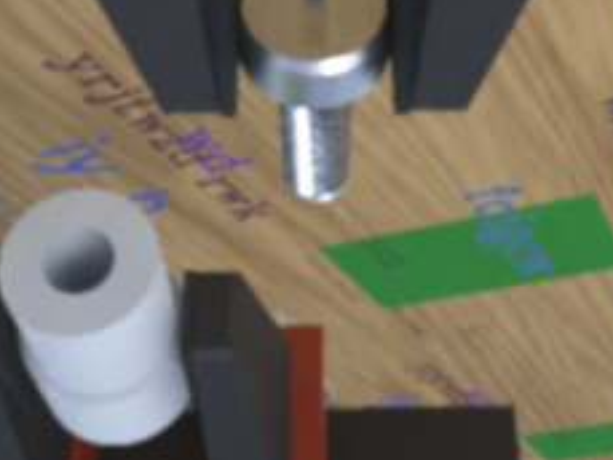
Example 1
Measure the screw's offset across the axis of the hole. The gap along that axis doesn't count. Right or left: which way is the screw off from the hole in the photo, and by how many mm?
Right, 28.8 mm
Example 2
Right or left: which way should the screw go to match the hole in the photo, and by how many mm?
Left, 28.8 mm
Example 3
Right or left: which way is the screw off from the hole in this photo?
It's off to the right.
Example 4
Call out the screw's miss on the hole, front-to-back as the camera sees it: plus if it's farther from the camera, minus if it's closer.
+1.5 mm
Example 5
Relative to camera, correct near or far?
Near
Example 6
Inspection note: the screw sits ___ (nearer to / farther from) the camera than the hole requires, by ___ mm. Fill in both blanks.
Farther from, 1.5 mm
